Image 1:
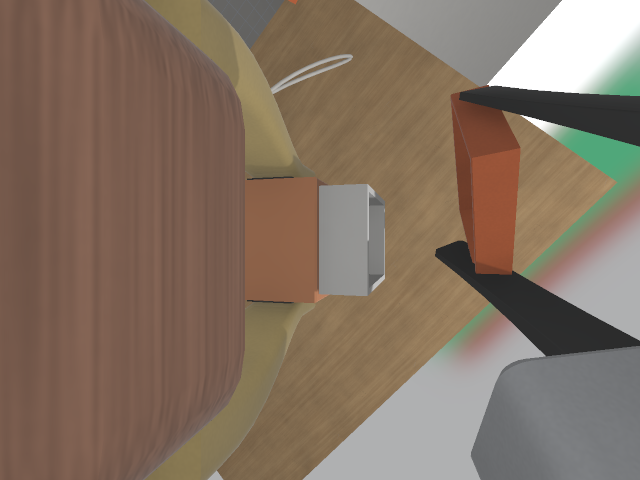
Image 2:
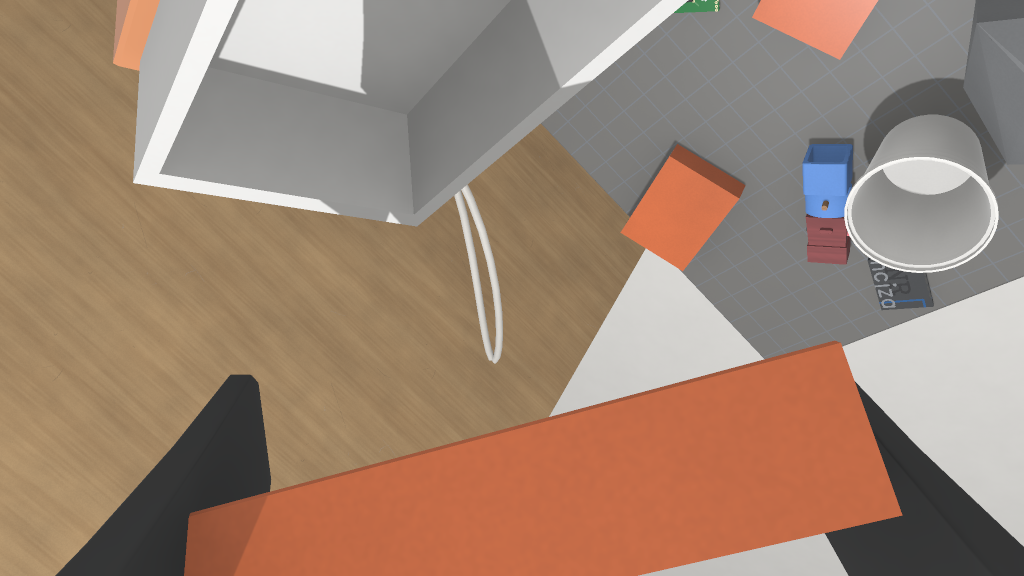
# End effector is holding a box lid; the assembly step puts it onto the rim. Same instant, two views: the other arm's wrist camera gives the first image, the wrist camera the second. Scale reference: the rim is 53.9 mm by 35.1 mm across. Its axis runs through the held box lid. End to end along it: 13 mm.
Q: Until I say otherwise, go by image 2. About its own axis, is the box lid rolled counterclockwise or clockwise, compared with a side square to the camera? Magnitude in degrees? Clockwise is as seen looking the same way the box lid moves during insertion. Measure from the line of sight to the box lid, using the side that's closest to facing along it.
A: counterclockwise, 12 degrees
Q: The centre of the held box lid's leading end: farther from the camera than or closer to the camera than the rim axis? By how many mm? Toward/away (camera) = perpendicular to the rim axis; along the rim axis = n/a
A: farther, 17.6 mm
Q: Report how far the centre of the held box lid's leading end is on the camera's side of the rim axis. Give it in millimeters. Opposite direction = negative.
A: -17.6
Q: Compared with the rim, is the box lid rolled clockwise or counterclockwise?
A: clockwise
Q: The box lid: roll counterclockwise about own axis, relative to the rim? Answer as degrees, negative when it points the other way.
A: -43
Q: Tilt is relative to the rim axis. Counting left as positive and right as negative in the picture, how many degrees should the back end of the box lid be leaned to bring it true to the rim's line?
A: 8°
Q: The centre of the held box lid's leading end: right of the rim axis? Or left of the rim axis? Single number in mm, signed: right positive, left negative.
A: 11.4
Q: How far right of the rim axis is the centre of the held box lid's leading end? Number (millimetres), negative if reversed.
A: 11.4
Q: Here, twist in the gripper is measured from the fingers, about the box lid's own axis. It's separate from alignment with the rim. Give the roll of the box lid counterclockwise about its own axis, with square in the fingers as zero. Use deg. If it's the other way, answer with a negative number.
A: 14
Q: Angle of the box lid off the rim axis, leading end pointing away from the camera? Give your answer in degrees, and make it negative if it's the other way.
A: -3
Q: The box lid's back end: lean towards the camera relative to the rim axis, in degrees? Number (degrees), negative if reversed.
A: -3
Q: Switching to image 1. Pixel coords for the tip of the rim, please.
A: x=377, y=239
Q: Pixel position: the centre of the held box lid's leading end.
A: x=463, y=190
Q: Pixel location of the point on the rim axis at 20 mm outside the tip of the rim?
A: x=432, y=239
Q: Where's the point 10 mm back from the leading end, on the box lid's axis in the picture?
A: x=491, y=185
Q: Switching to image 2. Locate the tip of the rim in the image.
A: x=380, y=95
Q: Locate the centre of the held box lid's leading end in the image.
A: x=522, y=439
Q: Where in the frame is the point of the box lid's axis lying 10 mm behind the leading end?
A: x=546, y=535
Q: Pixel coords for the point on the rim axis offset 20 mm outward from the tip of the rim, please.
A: x=391, y=292
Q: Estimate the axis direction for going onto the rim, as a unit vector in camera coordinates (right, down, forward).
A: [-0.10, -0.94, 0.31]
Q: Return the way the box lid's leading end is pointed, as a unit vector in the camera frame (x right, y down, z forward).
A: [-0.24, -0.94, 0.24]
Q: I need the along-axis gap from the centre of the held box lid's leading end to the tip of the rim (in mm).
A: 31.6 mm
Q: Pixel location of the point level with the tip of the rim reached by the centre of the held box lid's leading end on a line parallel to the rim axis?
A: x=494, y=171
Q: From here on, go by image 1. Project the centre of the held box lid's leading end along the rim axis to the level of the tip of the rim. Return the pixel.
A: x=380, y=193
